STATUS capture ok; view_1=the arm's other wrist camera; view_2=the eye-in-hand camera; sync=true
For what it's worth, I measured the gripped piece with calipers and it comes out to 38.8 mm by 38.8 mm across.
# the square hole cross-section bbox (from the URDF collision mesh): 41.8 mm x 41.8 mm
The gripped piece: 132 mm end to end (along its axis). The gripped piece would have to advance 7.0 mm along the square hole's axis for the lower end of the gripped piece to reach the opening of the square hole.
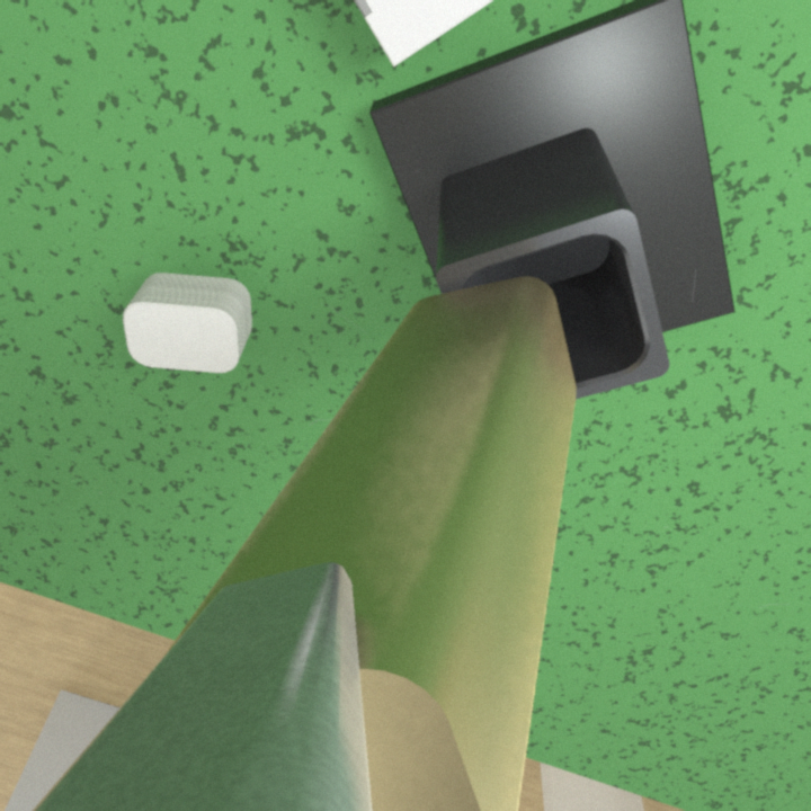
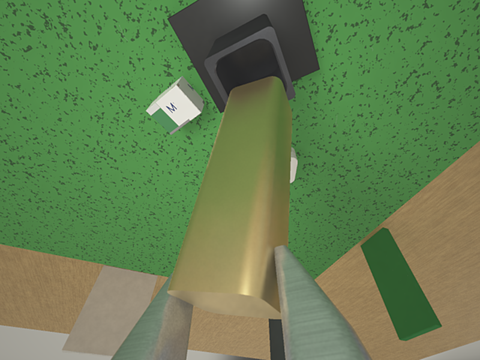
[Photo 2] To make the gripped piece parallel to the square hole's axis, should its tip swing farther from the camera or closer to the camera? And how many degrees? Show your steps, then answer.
Tip at (261, 105)
50 mm back along its center line: (253, 155)
If it were straight, that would be at (265, 141)
The difference has a component of 13.6 px farther from the camera
At about 1.43 px/mm, that's 13.6 / 1.43 = 9.5 mm
Its back end leans asin(9.5 / 50) = 11° that way, so its tip points closer to the camera
So: 11° farther
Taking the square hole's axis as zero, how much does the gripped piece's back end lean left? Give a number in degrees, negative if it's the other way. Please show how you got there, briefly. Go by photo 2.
Tip at (261, 105)
50 mm back along its center line: (253, 155)
If it were straight, that would be at (265, 141)
The difference has a component of 13.0 px left
At about 1.71 px/mm, that's 13.0 / 1.71 = 7.6 mm
Its back end leans asin(7.6 / 50) = 9° that way, so its tip points right
So: 9
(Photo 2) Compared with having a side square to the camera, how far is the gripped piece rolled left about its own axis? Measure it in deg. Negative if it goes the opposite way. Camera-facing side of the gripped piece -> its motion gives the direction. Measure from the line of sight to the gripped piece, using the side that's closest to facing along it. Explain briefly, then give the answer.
Across its tip, its midline runs from (237, 112) to (287, 98)
Square to the camera, that would run from (235, 101) to (287, 109)
So it's rolled about 28° left
So: 28
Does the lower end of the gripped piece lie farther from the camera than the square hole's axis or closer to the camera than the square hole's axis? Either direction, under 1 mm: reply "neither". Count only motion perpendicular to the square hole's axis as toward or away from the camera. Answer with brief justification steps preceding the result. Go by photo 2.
Photo 2: tip at (261, 105), square hole at (251, 79)
Photo 1: tip at (491, 356), square hole at (555, 323)
Let g be the gap along the axis, d the offset away from photo 2's camera, and s the offset to the right in photo 2
s ≈ 5.8 mm
In photo 2 it looks 17.9 mm out along the axis: 0.31 g + 0.95 d - 0.05 s = 17.9
In photo 1 it looks 4.9 mm out along the axis: 0.51 g - 0.2 d + 0.83 s = 4.9
Solving: g = 6.8 mm, d = 16.9 mm
So: farther
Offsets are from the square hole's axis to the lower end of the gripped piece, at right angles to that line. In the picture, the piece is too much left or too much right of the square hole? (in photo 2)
Too much right
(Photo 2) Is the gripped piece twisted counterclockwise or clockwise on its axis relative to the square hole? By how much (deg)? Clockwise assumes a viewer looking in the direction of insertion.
3° clockwise
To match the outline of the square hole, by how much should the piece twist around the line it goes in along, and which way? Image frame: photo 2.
Anticlockwise, 3°.
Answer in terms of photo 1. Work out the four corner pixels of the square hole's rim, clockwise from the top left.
(454, 279), (618, 228), (651, 365), (502, 405)
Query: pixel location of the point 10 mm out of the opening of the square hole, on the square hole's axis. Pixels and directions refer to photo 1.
(559, 343)
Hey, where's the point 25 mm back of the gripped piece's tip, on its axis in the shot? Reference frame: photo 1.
(475, 398)
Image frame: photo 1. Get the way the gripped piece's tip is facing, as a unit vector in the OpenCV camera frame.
[0.25, -0.43, 0.86]
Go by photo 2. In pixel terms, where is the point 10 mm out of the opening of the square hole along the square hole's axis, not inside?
(251, 84)
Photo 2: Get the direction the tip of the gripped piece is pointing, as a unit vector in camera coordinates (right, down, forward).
[0.14, -0.77, 0.62]
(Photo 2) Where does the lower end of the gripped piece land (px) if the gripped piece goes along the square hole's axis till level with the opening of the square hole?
(261, 101)
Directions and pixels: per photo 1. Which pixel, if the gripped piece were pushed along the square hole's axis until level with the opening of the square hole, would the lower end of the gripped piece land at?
(490, 342)
